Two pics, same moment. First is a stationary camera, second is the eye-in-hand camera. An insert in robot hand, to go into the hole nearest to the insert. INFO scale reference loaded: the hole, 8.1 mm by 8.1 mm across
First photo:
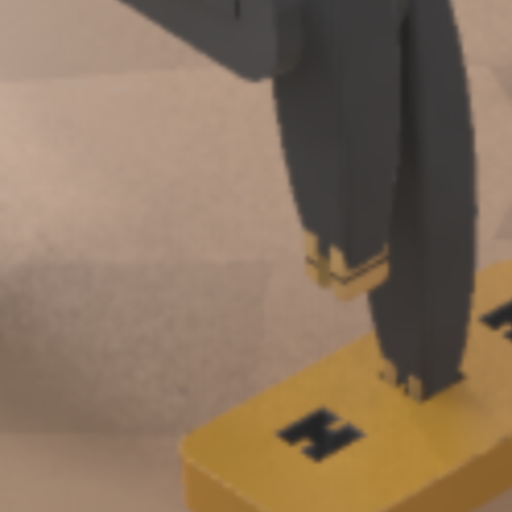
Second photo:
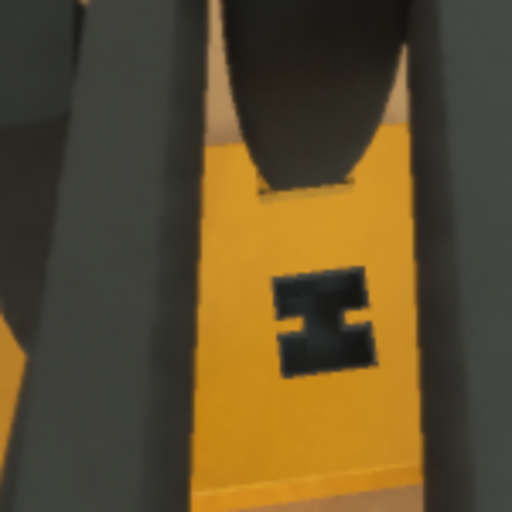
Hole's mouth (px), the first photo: x=320, y=434
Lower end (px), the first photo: x=347, y=283
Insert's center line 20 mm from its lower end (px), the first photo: x=340, y=157
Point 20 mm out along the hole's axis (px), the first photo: x=313, y=315
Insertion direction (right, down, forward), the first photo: [-0.06, 0.75, 0.66]
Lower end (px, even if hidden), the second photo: x=300, y=158
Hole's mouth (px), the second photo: x=323, y=321
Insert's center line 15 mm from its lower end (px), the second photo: x=302, y=82
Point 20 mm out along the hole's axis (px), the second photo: x=326, y=253
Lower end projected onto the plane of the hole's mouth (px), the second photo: x=300, y=263
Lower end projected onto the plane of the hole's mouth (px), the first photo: x=355, y=447

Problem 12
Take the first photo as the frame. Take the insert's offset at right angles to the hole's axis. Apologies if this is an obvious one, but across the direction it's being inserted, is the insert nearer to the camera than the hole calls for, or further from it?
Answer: nearer

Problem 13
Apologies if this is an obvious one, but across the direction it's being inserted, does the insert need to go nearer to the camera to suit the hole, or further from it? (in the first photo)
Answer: further

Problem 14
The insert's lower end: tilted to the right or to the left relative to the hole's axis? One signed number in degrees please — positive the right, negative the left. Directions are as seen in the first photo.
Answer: 0.3
